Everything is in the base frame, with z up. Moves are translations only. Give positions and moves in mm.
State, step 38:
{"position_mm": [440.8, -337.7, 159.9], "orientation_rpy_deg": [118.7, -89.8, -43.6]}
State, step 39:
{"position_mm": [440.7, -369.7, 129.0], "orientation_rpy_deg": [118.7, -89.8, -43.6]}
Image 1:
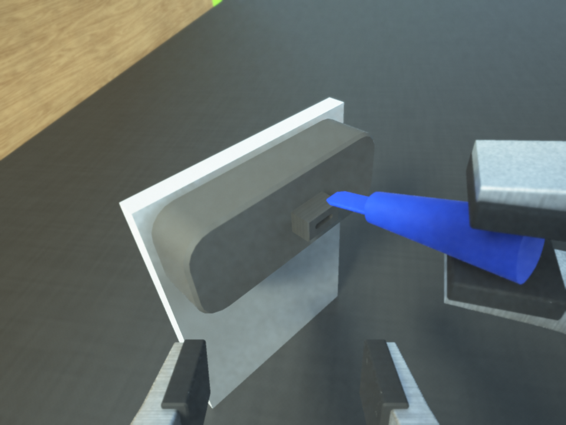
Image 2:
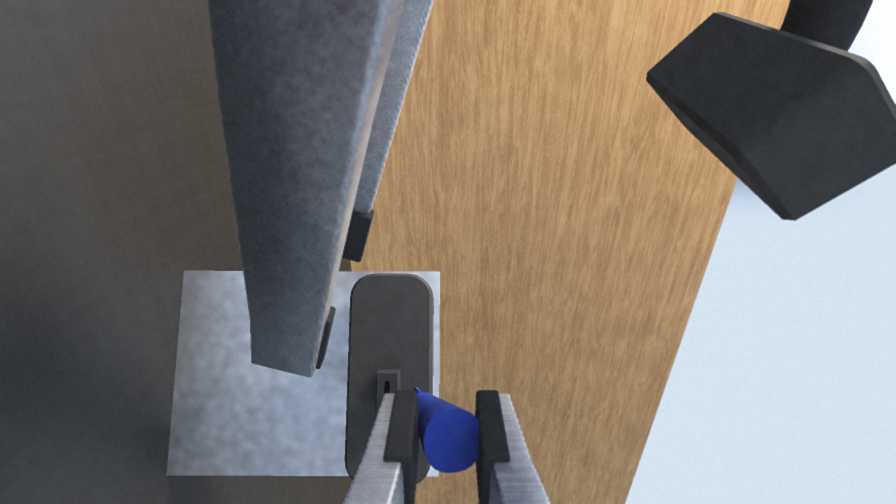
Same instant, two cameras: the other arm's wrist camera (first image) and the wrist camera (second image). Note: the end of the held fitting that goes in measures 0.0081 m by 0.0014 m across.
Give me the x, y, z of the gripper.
[440.7, -369.7, 129.0]
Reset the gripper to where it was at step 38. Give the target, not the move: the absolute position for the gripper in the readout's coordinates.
[440.8, -337.7, 159.9]
